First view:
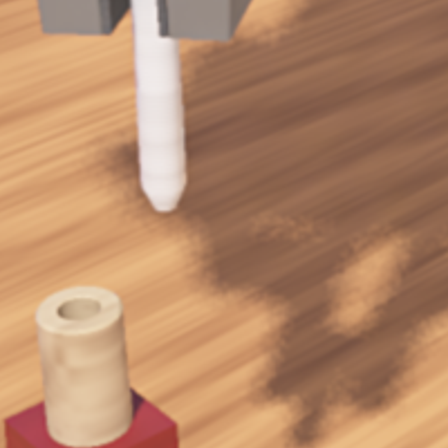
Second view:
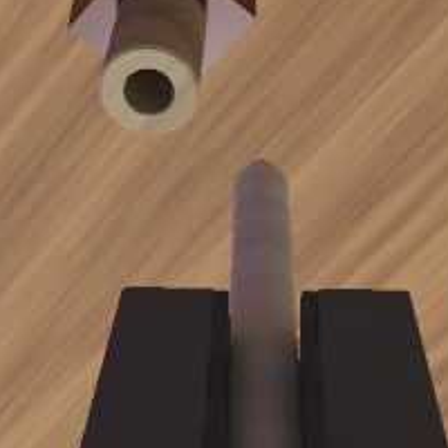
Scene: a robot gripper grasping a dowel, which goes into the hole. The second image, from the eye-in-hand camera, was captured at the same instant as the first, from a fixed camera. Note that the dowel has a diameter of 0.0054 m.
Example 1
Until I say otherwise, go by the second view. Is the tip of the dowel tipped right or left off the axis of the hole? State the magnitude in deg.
Left, 1°
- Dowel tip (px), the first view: [165, 205]
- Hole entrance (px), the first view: [79, 307]
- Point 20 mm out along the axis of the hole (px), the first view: [65, 170]
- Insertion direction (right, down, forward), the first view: [0.01, 0.92, 0.38]
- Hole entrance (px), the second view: [148, 91]
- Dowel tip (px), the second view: [261, 170]
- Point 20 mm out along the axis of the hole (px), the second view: [129, 190]
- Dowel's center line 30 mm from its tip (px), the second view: [263, 375]
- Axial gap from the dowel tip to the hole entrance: 16 mm
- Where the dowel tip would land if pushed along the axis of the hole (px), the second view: [262, 94]
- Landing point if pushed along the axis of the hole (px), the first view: [173, 314]
